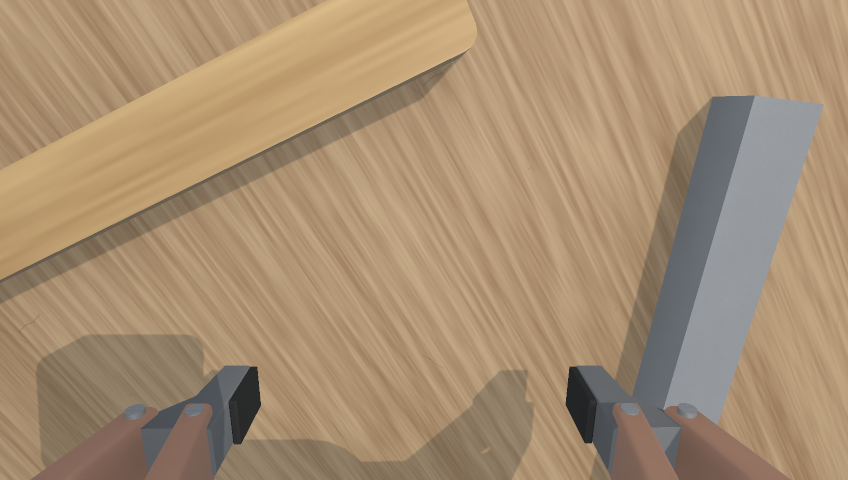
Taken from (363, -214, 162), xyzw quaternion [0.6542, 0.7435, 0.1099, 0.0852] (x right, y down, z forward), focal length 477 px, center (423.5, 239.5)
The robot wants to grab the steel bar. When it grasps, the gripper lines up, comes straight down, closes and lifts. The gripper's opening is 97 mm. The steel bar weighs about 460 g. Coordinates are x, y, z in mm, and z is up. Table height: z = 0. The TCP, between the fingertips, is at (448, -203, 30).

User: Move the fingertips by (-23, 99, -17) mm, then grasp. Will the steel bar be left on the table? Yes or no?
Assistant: No

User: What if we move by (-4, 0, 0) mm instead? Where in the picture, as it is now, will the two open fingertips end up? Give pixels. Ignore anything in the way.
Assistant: (260, 373) and (569, 373)

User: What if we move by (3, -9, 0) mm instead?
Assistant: (229, 391) and (535, 391)
